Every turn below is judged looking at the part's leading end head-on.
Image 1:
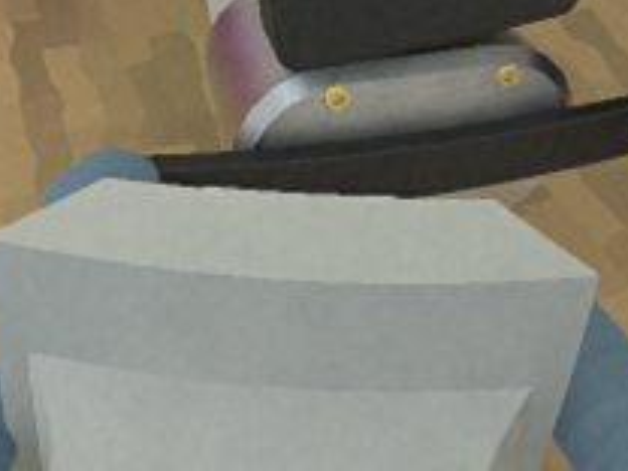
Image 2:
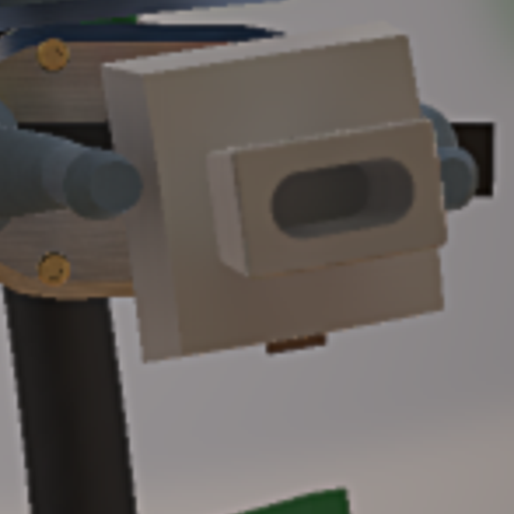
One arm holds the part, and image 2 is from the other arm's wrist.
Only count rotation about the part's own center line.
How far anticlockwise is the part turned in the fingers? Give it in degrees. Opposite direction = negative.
8
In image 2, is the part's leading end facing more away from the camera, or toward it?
toward
